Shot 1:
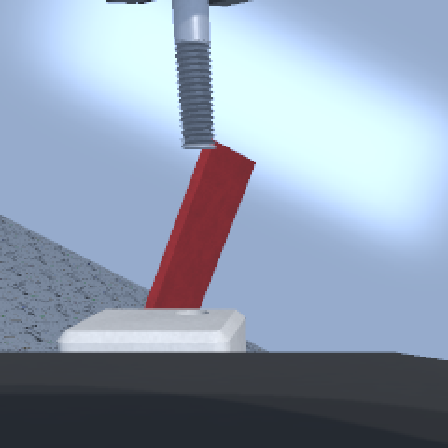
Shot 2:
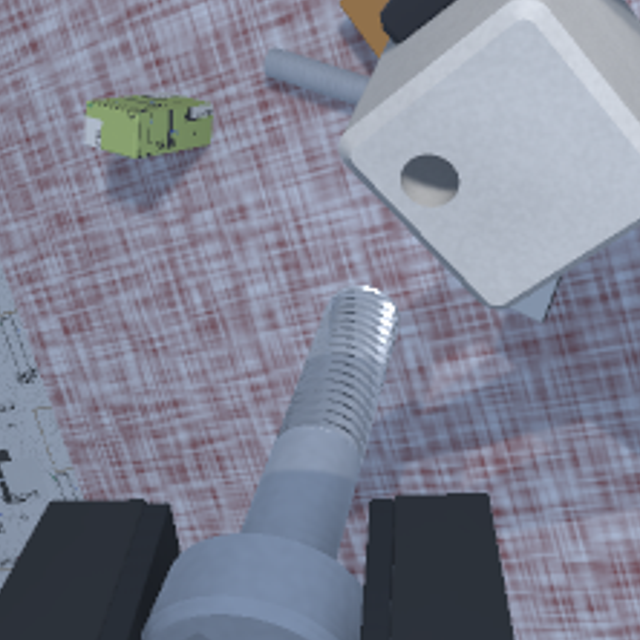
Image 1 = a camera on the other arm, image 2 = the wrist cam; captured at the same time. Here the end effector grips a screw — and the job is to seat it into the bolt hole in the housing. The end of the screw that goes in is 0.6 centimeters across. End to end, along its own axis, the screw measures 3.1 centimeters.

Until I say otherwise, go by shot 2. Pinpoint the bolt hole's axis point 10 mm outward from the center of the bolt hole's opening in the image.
(416, 229)
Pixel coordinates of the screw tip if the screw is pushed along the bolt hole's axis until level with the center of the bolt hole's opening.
(413, 158)
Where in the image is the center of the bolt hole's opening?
(429, 181)
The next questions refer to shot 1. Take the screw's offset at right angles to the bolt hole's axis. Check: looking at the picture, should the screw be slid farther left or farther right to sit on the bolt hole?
Farther left
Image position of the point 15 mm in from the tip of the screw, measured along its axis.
(192, 49)
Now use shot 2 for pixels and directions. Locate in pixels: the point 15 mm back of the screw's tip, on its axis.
(319, 449)
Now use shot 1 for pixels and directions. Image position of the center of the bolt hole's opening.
(191, 312)
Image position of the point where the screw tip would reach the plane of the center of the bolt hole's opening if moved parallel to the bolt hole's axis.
(207, 312)
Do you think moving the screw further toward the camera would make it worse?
Yes
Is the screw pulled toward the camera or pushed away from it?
pulled
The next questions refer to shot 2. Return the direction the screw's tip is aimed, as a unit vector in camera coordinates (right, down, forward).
[0.09, -0.54, 0.84]
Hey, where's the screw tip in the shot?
(363, 313)
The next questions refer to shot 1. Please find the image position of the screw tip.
(198, 148)
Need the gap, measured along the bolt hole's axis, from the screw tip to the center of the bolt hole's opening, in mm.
27.7
